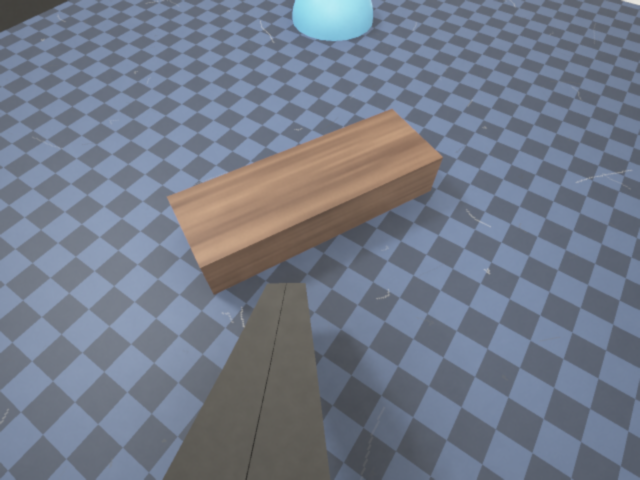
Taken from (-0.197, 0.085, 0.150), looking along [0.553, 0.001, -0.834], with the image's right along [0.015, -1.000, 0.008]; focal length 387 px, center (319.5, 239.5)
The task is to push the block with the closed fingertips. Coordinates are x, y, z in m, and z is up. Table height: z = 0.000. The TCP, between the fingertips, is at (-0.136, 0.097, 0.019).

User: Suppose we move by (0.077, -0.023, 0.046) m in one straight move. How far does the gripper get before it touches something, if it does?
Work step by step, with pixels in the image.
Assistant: Path of the gripper's tip: (287, 298) to (353, 62)
Height above the table: 0.019 m to 0.064 m
Nothing is in the way.
Answer: All the way

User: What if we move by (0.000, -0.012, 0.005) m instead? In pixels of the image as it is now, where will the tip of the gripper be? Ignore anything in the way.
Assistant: (319, 292)

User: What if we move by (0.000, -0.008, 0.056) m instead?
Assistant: (303, 203)
